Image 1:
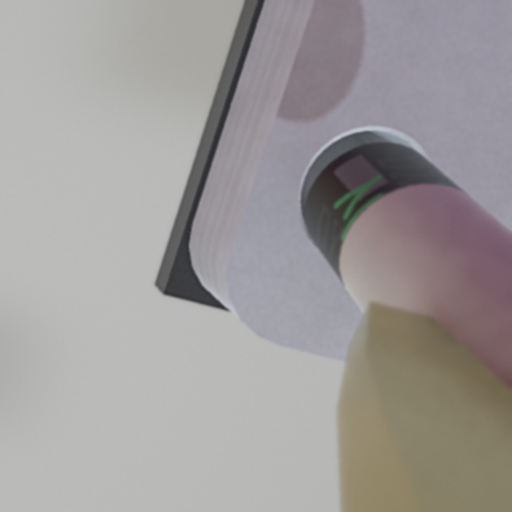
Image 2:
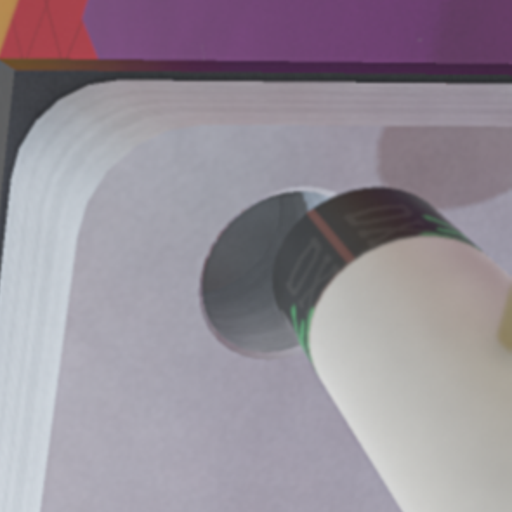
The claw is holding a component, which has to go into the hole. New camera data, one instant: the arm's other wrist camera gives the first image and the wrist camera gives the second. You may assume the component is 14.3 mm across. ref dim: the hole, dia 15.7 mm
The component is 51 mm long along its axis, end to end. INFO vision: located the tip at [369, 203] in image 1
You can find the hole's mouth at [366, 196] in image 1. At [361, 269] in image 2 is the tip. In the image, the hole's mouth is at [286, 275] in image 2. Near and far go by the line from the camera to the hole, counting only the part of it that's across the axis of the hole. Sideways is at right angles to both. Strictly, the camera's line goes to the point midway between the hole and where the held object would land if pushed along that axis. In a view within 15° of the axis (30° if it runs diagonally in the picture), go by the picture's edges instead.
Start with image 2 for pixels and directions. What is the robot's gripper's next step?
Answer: Tilt the component's rear end 8.5 deg toward the top of the picture and 11.2 deg away from the viewer, pivoting on its tip. Shift the component 4 mm toward the bottom of the picture and 2 mm away from the viewer. Then push it straight in.
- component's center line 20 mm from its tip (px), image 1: [445, 287]
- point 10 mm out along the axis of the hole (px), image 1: [403, 209]
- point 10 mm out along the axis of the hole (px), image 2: [344, 314]
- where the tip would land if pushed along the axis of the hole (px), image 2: [293, 227]
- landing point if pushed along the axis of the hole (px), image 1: [330, 188]
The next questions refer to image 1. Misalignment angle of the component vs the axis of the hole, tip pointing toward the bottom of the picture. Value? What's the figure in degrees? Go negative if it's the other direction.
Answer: -13.7
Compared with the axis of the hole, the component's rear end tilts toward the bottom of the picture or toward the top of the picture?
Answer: down
